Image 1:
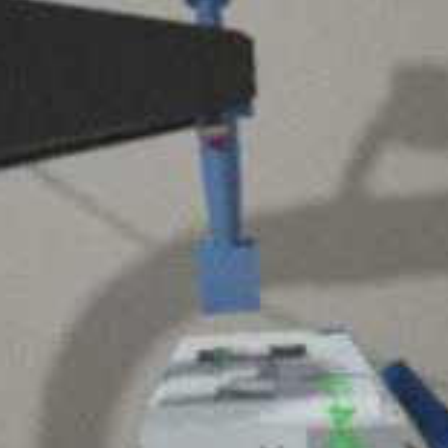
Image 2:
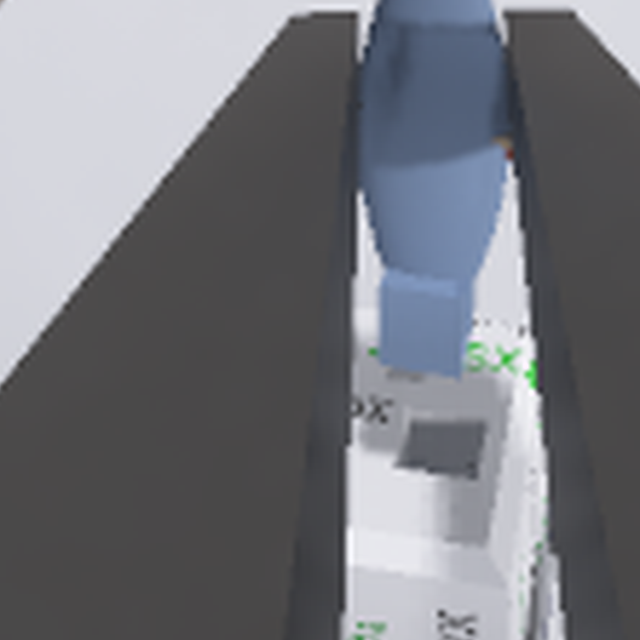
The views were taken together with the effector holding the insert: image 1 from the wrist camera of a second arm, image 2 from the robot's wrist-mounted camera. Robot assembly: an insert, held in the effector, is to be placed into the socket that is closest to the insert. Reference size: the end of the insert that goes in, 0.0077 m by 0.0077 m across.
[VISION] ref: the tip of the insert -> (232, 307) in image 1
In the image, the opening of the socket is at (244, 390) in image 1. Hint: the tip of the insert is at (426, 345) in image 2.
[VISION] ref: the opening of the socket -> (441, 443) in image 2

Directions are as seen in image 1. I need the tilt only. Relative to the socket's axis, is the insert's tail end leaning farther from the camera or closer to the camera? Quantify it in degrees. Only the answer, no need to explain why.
closer, 3°
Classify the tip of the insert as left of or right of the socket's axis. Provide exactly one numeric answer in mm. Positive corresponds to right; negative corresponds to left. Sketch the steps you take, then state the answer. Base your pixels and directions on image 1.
Tip at (232, 307), socket at (244, 390)
Gap along the axis ≈ 11.9 mm
Pushed straight in, it lands at (237, 389)
Its miss has a component of 6.4 px left
Scale that way ≈ 7.03 px/mm
Offset = 6.4 / 7.03 = 0.9 mm
Final answer: -0.9
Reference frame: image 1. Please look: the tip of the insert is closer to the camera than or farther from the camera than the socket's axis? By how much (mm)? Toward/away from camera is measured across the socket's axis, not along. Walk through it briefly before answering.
Image 1: tip at (232, 307), socket at (244, 390)
Image 2: tip at (426, 345), socket at (441, 443)
Let g be the gap along the axis, d the offset away from image 1's camera, and s the offset to the right in image 1
s ≈ -0.9 mm
In image 1 it looks 11.7 mm out along the axis: 0.96 g + 0.26 d = 11.7
In image 2 it looks -1.0 mm across the axis (right is positive): -0.99 d + 0.15 s = -1.0
Solving: g = 12.0 mm, d = 0.9 mm
Final answer: farther, 0.9 mm
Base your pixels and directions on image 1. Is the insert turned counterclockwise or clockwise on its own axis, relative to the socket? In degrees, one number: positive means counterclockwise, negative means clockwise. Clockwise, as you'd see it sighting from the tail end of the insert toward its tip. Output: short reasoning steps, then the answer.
Across its tip, its midline runs from (205, 309) to (259, 305)
Matched to the socket, that would run from (205, 309) to (259, 305)
So it's rolled about 0°
Final answer: 0
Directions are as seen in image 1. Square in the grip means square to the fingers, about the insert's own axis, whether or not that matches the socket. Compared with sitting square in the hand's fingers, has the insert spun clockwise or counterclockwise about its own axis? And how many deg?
clockwise, 11°
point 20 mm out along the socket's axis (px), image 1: (235, 249)
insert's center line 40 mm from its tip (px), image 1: (208, 3)
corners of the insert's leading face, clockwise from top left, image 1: (207, 303), (259, 300), (259, 311), (203, 315)
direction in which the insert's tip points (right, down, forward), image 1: [0.08, 0.97, 0.23]
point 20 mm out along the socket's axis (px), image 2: (434, 266)
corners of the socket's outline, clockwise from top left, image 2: (407, 409), (488, 419), (477, 479), (392, 467)
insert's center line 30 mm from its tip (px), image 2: (434, 63)
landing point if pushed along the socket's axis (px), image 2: (430, 449)
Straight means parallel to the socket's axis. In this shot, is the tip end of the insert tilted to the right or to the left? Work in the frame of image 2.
It's tilted to the left.
